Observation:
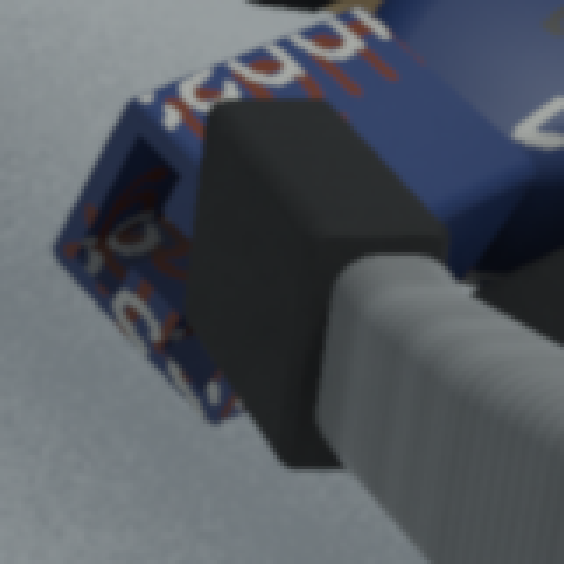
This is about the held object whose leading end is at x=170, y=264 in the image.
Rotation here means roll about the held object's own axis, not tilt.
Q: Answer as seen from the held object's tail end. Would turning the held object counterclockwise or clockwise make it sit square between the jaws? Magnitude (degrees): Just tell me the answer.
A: counterclockwise, 19°

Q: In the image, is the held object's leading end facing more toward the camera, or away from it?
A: toward

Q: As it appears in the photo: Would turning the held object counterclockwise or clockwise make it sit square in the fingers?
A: clockwise

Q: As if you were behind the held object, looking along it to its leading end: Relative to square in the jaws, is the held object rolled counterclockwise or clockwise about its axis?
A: clockwise
